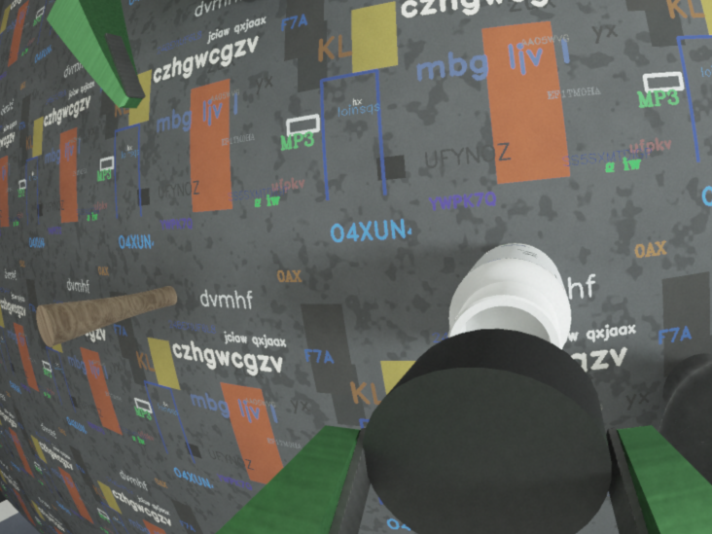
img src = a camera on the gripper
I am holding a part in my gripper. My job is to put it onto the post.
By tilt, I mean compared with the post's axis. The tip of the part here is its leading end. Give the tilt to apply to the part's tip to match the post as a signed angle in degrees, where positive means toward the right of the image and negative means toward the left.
-3°
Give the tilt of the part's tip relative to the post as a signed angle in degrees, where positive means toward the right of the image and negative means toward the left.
+3°
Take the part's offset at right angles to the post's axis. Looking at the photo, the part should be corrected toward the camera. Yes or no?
No
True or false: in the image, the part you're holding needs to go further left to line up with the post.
True
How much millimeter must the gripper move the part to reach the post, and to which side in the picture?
1 mm to the left
